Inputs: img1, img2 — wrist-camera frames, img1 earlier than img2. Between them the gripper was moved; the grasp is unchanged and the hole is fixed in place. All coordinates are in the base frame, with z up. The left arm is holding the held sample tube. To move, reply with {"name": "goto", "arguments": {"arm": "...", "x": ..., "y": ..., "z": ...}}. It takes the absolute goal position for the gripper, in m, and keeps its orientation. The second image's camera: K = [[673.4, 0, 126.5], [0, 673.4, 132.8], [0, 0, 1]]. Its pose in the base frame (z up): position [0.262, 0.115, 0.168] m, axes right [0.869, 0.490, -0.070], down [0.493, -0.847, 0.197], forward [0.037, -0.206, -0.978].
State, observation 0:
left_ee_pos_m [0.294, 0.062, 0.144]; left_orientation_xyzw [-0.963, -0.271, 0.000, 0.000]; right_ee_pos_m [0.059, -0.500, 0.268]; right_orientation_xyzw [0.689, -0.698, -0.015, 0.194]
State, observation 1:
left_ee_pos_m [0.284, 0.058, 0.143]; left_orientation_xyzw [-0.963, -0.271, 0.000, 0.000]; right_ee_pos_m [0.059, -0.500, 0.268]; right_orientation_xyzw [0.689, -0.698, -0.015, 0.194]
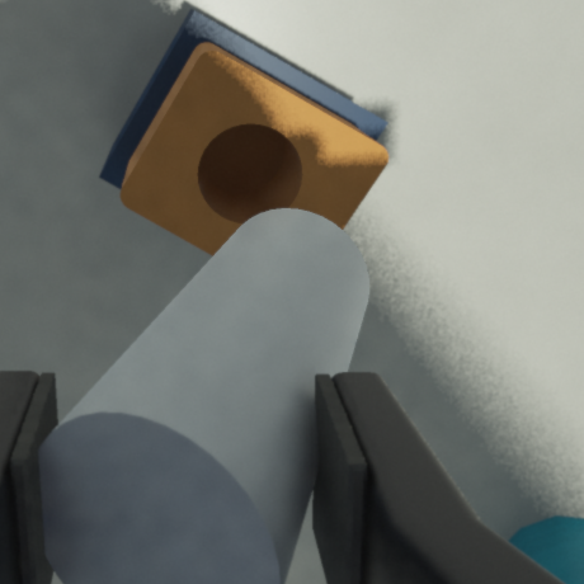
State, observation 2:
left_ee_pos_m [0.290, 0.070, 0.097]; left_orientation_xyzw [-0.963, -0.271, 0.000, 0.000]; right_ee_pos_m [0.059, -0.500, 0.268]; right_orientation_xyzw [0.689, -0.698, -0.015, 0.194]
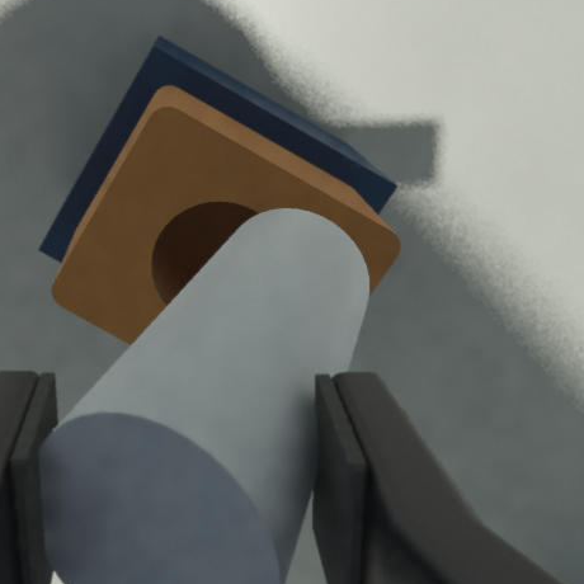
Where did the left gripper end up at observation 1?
[0.284, 0.058, 0.143]

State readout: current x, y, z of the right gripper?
[0.059, -0.500, 0.268]
